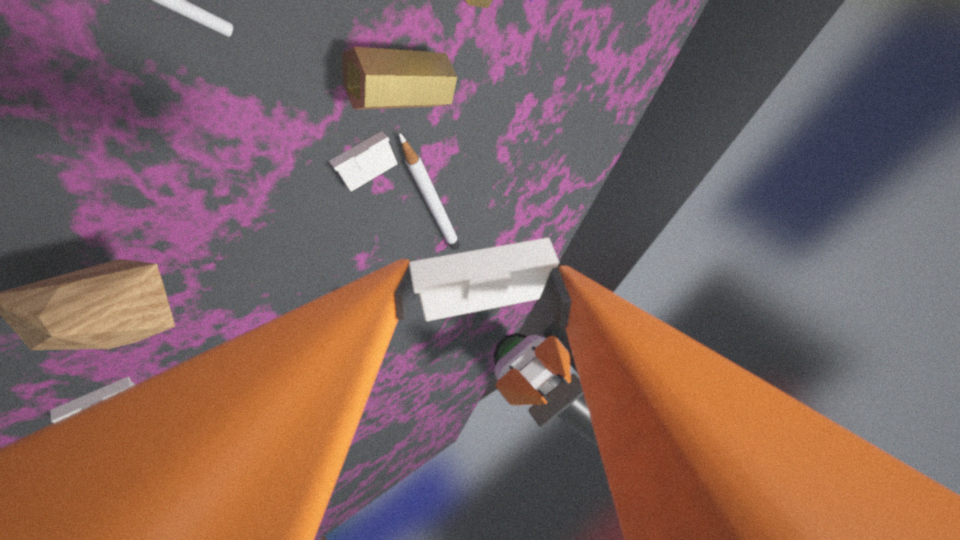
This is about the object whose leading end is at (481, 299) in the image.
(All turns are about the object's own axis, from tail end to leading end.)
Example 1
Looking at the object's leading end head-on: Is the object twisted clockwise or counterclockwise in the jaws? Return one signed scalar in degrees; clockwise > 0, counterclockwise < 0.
16
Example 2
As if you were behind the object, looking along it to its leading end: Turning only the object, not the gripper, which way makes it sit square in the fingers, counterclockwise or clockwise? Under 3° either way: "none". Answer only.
Clockwise
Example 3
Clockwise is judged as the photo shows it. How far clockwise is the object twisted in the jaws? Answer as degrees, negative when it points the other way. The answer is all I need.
-16
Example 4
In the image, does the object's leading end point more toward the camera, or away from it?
Away
